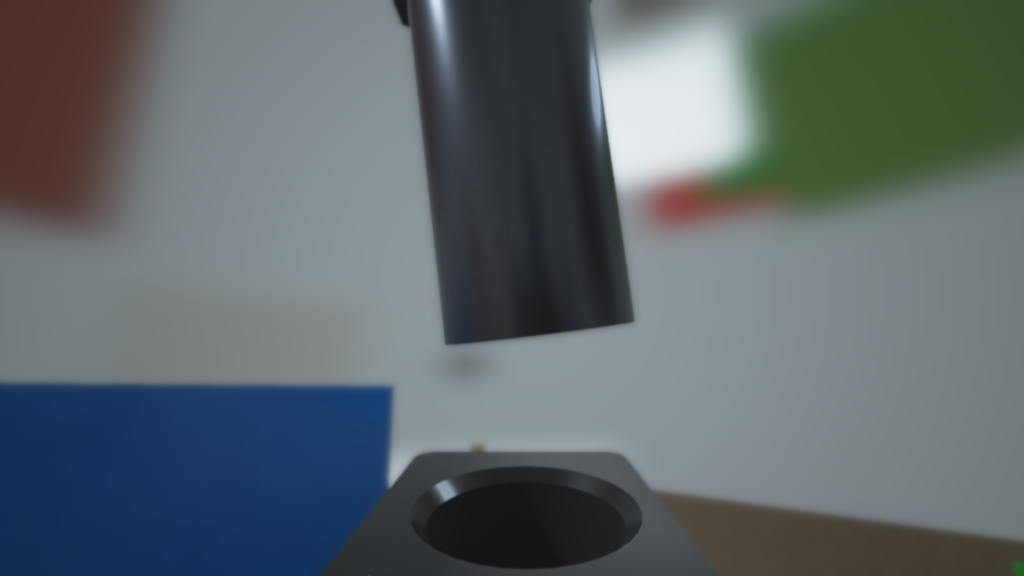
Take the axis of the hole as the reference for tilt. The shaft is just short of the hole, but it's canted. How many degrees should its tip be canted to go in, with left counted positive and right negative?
+7°
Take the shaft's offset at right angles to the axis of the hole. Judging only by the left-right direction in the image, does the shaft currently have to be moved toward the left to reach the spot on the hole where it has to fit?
Yes
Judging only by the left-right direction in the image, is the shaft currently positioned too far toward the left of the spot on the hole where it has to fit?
No
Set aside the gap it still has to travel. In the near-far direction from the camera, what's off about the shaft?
It's too near the camera.
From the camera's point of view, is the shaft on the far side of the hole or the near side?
The near side
